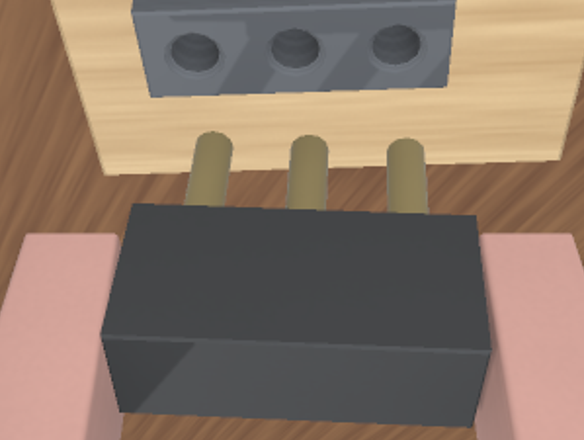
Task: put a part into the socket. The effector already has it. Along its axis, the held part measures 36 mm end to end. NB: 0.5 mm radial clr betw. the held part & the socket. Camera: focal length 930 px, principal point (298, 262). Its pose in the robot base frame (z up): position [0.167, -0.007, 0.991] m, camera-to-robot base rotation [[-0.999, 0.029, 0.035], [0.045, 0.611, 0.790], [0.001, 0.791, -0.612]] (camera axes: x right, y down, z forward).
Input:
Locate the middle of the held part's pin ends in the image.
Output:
(309, 149)
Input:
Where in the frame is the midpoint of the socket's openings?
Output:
(295, 53)
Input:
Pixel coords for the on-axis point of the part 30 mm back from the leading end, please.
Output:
(297, 337)
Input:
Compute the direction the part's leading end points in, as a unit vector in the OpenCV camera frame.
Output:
[0.05, -0.73, 0.68]
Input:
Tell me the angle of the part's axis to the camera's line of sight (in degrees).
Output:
40°
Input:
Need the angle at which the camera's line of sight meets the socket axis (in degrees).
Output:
40°
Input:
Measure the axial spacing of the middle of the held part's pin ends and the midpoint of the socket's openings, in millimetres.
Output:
4.4 mm
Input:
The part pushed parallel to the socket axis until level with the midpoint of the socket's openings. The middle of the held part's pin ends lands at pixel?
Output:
(309, 124)
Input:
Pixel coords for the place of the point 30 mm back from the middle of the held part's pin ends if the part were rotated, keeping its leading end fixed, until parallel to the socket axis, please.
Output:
(312, 352)
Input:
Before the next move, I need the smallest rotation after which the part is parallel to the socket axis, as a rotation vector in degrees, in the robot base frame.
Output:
[-5, -3, 0]
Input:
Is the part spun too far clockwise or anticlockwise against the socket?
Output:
clockwise
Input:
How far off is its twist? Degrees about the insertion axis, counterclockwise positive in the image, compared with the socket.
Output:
-3
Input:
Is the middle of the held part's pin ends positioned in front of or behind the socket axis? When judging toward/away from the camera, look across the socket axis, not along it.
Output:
behind
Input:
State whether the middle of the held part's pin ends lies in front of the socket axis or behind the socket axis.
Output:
behind
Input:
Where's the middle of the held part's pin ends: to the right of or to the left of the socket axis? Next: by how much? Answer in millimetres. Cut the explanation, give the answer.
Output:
right, 1.7 mm
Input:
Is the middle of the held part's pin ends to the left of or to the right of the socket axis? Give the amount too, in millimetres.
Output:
right, 1.7 mm
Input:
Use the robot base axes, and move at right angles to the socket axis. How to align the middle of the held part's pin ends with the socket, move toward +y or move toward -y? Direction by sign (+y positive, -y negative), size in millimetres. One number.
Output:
-11.6
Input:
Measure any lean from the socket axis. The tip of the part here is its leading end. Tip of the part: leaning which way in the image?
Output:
Right
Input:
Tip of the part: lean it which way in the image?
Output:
Left
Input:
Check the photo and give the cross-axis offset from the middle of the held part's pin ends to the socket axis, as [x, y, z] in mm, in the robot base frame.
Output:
[1.2, -11.6, 0.0]
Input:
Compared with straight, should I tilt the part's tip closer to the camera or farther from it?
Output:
Closer to the camera.
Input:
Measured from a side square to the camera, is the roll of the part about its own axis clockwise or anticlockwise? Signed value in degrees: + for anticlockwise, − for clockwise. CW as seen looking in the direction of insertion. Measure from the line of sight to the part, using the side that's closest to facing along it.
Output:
+2
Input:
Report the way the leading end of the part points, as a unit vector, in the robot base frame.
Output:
[-0.05, 0.09, -0.99]
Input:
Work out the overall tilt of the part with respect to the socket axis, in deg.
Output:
6°
